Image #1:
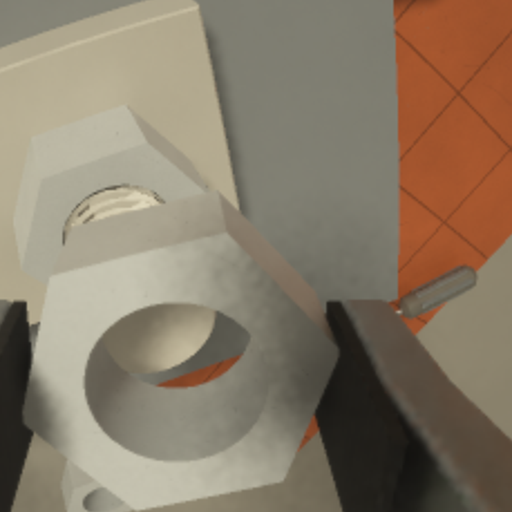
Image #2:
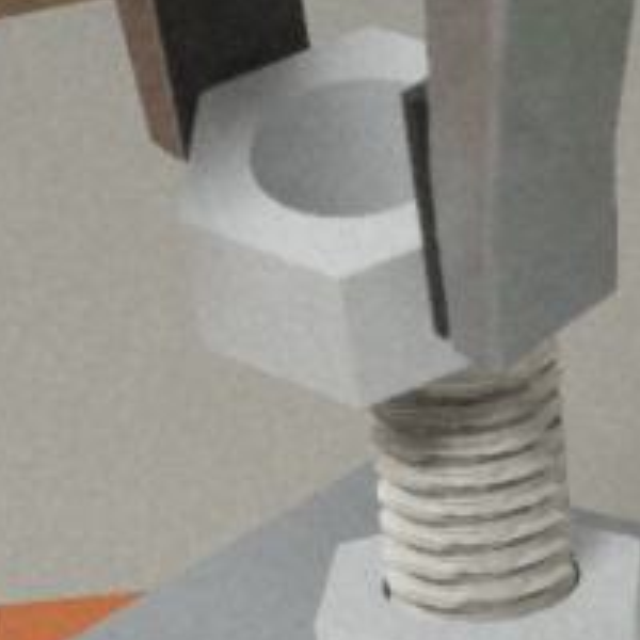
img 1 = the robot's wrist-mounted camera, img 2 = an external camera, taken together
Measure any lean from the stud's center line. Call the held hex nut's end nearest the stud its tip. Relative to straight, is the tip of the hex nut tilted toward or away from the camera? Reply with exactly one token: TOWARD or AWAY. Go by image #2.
AWAY

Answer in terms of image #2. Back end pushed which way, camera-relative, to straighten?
Away from the camera.

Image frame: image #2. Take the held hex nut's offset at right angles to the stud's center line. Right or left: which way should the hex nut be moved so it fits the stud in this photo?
right

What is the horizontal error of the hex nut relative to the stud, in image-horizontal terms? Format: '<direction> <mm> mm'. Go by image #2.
left 9.4 mm

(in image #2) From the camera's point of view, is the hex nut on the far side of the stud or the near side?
The near side

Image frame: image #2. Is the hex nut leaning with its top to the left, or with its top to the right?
Top to the left
